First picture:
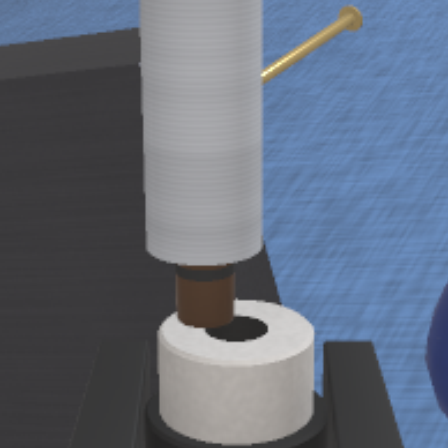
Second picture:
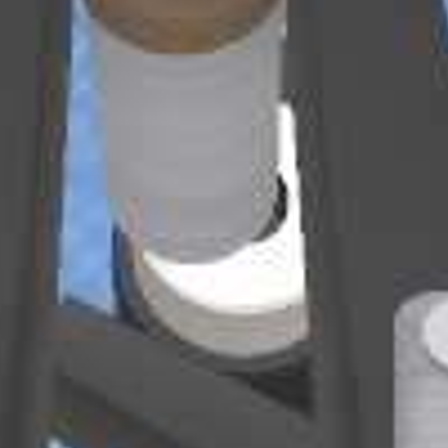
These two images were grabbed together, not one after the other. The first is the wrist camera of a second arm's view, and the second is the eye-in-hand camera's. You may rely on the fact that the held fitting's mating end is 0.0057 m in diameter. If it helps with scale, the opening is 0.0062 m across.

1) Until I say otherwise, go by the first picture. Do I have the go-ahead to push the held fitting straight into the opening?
Not yet. Shift the held fitting 3 mm to the right and 2 mm toward the viewer. Then push it straight in.
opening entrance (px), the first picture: x=236, y=328
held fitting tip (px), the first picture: x=205, y=317
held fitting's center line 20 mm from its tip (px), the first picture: x=202, y=117
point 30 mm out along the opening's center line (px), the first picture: x=236, y=18
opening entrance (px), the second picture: x=243, y=200
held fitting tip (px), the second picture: x=194, y=224
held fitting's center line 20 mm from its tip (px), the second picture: x=188, y=98
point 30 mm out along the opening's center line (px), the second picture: x=251, y=0
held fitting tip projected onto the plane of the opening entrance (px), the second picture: x=194, y=225
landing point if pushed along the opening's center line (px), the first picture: x=205, y=319
